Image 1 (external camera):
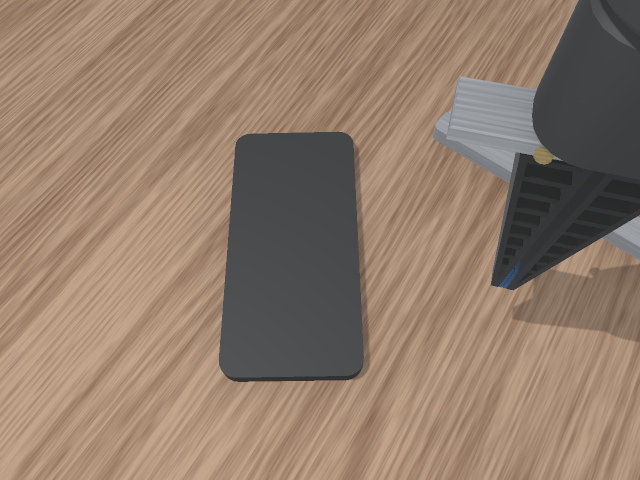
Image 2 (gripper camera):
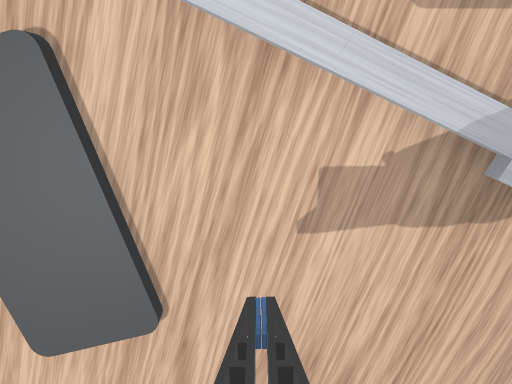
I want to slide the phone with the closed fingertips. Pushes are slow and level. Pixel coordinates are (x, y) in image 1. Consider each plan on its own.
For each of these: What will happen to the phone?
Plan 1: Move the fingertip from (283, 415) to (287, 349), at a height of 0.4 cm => It slides along with almost no turn.
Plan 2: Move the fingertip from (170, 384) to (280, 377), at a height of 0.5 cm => It slides, and turns counterclockwise by about 15° (seen from above).
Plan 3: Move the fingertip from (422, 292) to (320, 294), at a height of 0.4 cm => It slides, and turns clockwise by about 15° (seen from above).
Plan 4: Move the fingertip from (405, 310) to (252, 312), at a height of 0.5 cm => It slides, and turns clockwise by about 35° (seen from above).
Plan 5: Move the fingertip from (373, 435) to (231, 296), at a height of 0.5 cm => It slides, and turns clockwise by about 25° (seen from above).
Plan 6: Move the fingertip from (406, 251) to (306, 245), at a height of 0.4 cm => It slides along with almost no turn.
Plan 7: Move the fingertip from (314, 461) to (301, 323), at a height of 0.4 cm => It slides along with almost no turn.
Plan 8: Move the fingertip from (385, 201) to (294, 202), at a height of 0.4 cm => It slides, and turns counterclockwise by about 25° (seen from above).
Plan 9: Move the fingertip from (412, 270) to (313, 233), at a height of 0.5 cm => It slides, and turns counterclockwise by about 10° (seen from above).
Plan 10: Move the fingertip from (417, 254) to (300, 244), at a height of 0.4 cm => It slides along with almost no turn.
